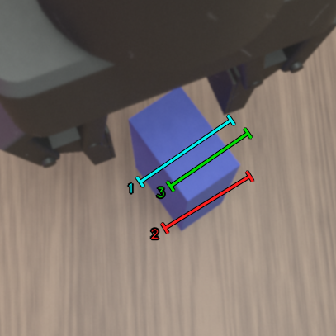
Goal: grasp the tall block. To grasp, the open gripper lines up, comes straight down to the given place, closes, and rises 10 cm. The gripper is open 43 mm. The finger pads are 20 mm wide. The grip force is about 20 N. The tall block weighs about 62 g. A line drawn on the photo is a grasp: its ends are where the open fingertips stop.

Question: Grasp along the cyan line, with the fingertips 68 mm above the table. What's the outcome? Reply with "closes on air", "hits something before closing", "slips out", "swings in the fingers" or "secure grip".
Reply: secure grip
